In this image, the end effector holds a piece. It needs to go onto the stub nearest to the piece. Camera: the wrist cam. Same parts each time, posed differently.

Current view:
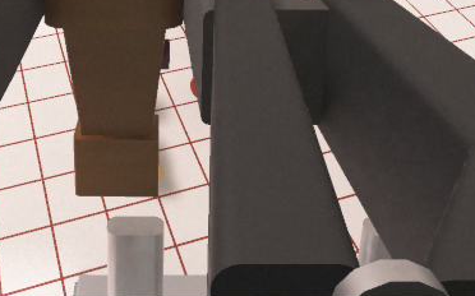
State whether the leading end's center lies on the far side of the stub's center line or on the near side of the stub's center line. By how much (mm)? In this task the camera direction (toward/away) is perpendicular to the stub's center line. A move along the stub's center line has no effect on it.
Far side, 3.0 mm
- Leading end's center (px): (118, 182)
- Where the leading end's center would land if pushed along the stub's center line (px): (118, 216)
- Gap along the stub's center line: 9.3 mm

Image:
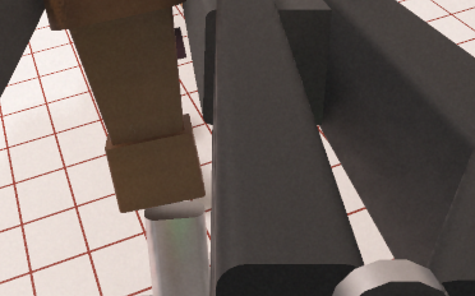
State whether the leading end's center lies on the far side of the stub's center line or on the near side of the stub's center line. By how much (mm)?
Far side, 0.7 mm
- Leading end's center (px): (162, 193)
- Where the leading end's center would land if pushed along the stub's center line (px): (164, 209)
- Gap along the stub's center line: 3.9 mm

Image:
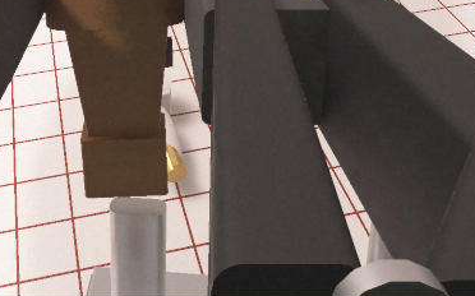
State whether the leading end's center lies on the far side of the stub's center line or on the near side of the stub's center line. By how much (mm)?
Far side, 0.4 mm
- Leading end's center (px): (127, 182)
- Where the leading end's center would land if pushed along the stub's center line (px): (127, 205)
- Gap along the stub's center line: 5.9 mm

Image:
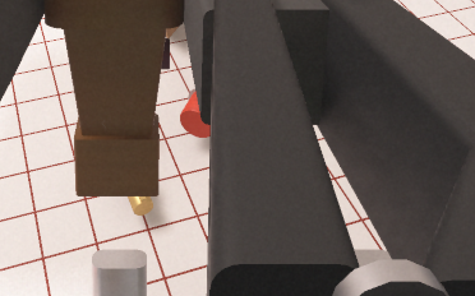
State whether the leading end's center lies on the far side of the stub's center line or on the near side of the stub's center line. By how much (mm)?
0.0 mm
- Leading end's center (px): (118, 182)
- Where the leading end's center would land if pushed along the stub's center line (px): (119, 258)
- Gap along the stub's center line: 20.3 mm

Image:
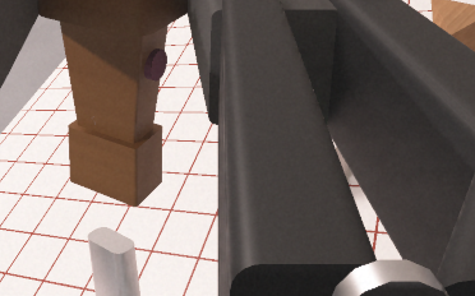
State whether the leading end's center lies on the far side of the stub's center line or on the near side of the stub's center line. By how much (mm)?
Near side, 4.9 mm
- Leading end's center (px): (116, 182)
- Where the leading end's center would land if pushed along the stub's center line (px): (124, 250)
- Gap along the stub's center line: 16.7 mm

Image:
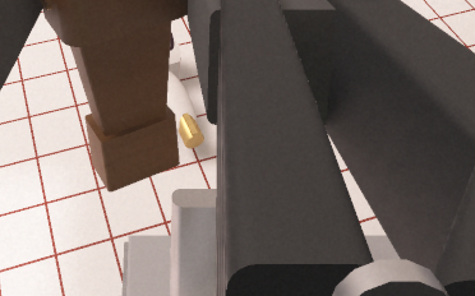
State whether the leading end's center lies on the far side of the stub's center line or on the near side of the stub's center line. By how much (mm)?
0.0 mm
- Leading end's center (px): (136, 164)
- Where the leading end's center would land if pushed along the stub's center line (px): (136, 195)
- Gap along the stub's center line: 9.1 mm

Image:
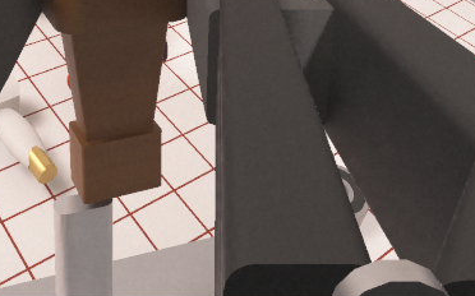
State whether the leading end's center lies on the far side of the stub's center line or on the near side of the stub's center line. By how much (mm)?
Far side, 3.9 mm
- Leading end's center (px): (115, 182)
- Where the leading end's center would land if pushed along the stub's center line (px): (115, 189)
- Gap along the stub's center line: 1.9 mm

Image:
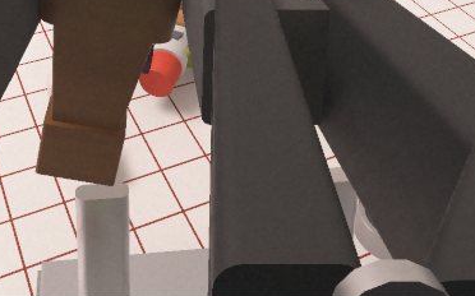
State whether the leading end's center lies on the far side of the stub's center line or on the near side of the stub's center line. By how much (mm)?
Near side, 1.3 mm
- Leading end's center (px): (77, 164)
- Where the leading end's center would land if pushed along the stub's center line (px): (78, 196)
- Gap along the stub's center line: 8.4 mm
